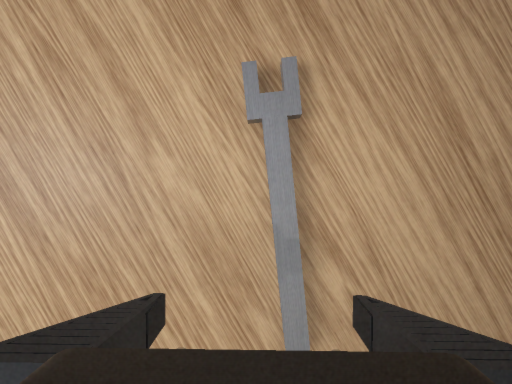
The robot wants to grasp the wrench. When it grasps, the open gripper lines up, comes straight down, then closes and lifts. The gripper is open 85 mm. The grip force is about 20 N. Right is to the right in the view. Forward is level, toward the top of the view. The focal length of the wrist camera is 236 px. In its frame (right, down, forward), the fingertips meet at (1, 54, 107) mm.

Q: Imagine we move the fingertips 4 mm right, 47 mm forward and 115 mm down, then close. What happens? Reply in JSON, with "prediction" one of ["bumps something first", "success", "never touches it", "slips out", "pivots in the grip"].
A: {"prediction": "success"}

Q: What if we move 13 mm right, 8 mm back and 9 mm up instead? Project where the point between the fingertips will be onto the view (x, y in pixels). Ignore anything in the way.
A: (289, 338)

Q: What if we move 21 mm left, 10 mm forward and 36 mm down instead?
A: (223, 262)
